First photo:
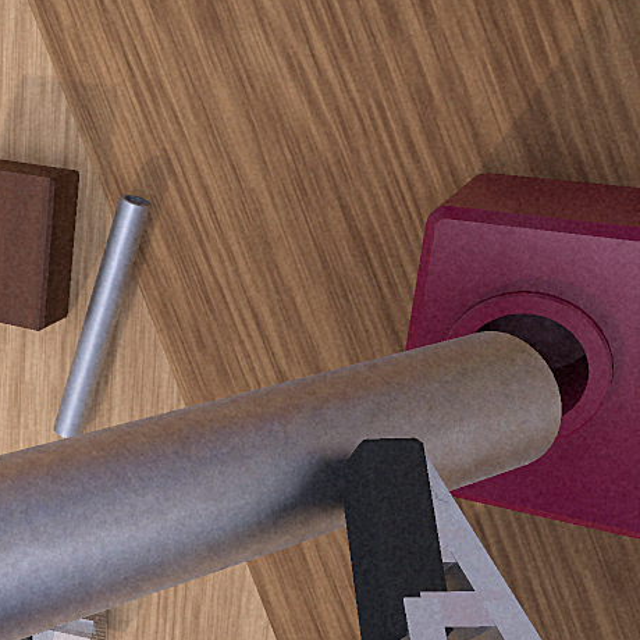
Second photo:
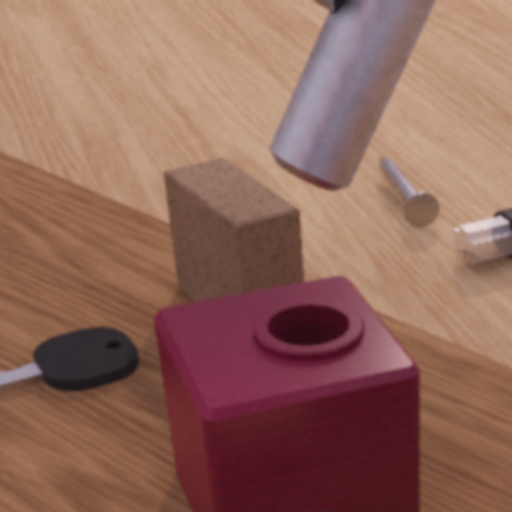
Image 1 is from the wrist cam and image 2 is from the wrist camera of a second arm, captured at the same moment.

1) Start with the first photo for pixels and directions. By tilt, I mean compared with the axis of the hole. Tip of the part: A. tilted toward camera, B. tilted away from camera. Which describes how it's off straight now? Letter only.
A
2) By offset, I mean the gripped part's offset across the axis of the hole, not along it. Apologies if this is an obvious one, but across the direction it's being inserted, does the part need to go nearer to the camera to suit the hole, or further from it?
further
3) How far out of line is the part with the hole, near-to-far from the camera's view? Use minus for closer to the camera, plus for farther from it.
-7 mm
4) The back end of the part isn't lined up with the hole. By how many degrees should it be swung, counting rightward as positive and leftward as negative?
+28.5°
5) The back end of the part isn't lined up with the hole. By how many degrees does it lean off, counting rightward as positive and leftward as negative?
-28.5°
